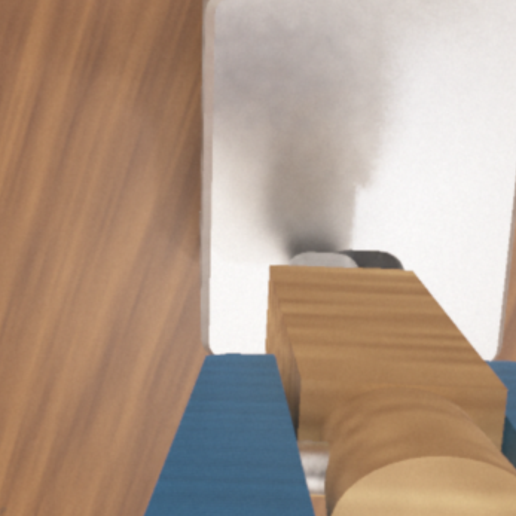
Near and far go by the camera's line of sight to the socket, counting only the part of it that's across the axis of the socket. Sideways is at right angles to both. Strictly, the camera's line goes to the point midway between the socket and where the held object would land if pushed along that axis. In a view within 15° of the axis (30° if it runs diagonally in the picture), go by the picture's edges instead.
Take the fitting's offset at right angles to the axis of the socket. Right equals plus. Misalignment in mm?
-6.1 mm
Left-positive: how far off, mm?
6.1 mm
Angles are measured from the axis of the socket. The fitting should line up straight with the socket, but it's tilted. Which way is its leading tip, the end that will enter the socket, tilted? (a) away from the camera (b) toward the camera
a
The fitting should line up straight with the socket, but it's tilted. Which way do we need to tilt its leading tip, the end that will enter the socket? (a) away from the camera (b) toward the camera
b
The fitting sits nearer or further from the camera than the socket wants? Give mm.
Nearer, 5.6 mm.
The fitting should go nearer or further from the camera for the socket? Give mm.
Further, 5.6 mm.
